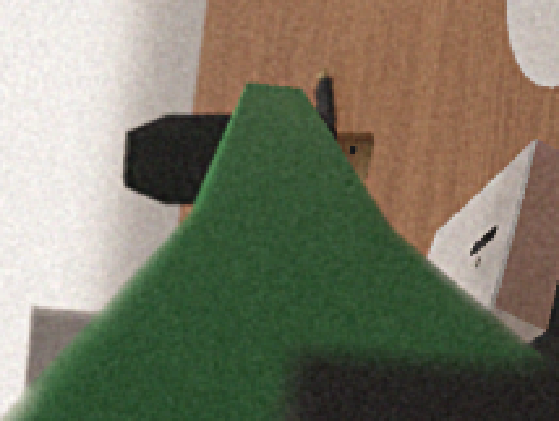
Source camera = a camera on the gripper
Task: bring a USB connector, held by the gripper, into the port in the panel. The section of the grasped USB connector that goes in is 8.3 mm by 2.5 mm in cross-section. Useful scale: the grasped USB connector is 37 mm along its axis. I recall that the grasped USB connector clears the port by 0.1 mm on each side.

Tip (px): (367, 157)
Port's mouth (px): (483, 241)
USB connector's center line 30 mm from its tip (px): (173, 159)
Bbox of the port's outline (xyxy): [470, 225, 497, 256]
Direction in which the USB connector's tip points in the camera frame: [0.95, 0.04, 0.32]
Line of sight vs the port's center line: 73°
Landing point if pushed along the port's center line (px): (489, 219)
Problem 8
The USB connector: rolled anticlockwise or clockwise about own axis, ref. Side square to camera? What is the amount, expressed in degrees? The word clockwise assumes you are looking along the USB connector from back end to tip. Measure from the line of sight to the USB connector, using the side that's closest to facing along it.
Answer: Clockwise, 25°
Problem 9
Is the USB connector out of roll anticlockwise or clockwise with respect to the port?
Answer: Anticlockwise
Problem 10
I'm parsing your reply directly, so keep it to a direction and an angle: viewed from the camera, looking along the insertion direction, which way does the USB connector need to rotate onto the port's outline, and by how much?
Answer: clockwise 38°
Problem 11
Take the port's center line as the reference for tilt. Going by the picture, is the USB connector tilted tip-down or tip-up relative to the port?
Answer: tip-up
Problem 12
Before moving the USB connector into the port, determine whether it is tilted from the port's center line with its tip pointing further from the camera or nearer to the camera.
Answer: Further
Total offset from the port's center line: 4.2 mm
